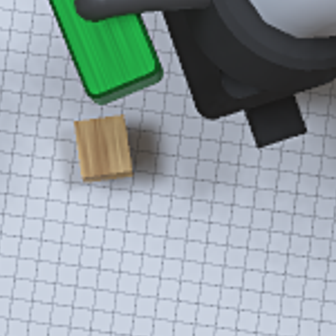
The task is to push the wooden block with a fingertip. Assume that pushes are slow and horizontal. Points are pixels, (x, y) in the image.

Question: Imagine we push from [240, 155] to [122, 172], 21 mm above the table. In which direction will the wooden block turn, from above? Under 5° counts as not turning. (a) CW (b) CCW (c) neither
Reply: a
